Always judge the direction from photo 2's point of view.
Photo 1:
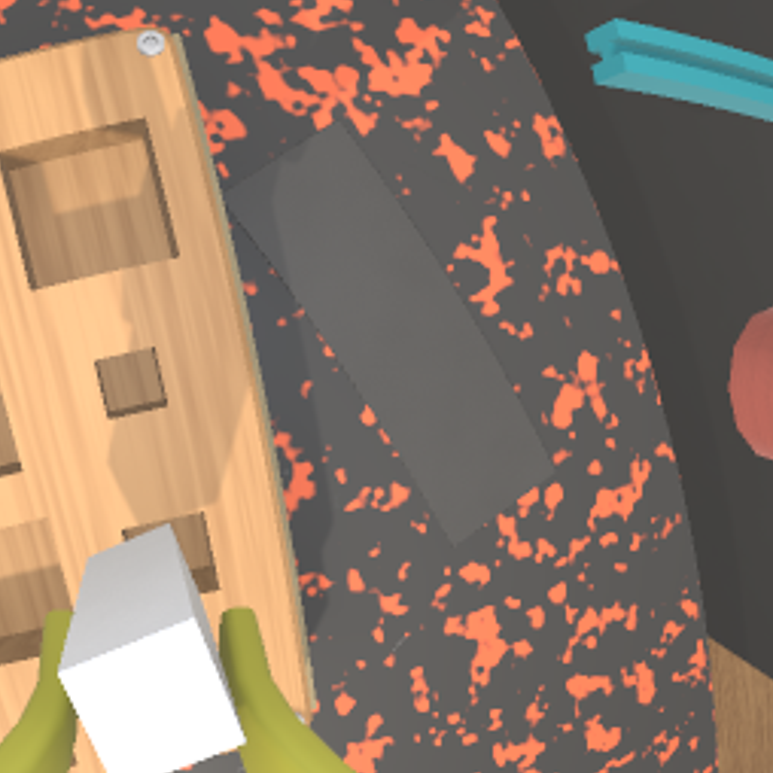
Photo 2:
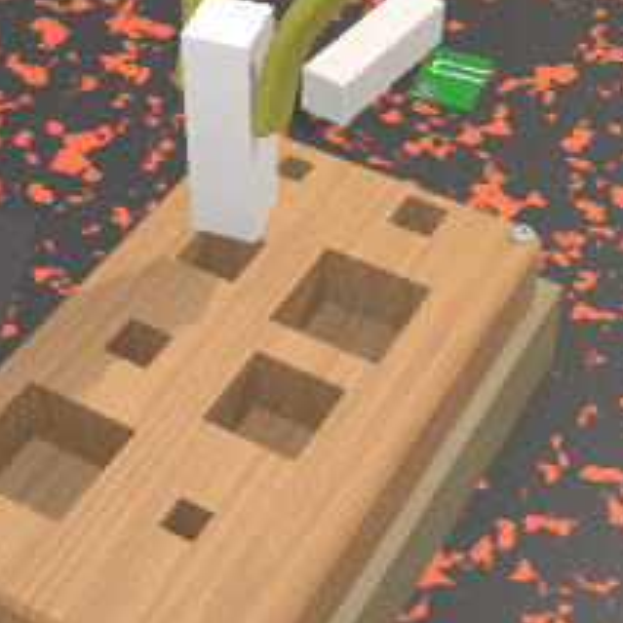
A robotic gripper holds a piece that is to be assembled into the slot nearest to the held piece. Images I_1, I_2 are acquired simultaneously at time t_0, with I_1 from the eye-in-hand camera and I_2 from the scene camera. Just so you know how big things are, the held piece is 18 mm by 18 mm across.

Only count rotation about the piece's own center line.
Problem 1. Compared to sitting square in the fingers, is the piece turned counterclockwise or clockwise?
counterclockwise
